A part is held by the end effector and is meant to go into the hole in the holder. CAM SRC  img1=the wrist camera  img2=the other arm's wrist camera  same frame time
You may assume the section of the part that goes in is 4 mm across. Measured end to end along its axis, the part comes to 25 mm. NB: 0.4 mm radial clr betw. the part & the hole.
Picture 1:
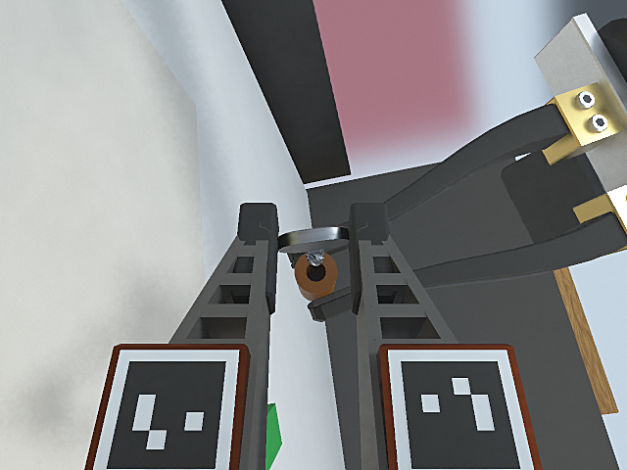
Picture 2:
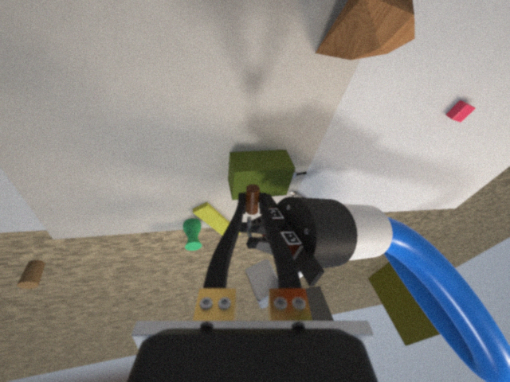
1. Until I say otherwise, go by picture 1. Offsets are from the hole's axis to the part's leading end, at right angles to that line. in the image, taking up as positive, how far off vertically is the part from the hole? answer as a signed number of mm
+2 mm
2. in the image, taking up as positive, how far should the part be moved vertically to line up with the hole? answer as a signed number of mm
-2 mm
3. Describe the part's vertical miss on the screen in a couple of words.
Too far up
